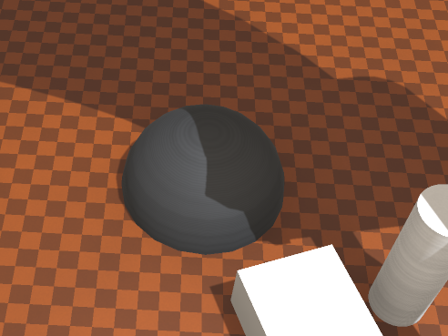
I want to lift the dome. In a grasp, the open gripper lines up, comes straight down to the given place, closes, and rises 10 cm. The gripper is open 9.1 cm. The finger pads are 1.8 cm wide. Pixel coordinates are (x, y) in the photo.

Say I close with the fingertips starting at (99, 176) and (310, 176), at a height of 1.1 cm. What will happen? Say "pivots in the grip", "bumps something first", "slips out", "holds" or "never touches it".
holds
